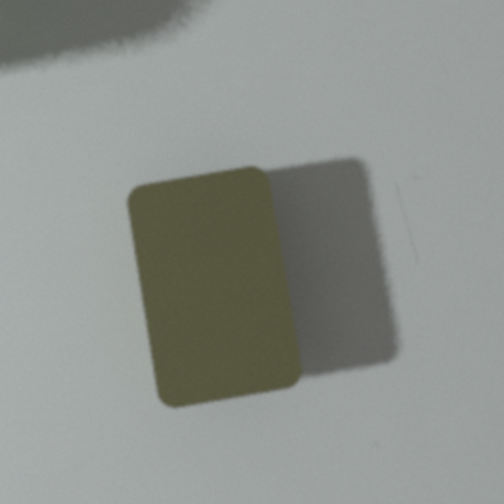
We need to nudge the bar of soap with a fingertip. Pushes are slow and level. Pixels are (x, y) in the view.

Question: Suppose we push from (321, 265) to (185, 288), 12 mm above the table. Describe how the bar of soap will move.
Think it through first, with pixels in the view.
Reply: In the view, it goes mostly left.
The center of mass is at (215, 283).
The push's line passes through the center of mass.
Pushing left, through the center of mass, slides it with almost no turn.
Answer: It slides along with almost no turn.
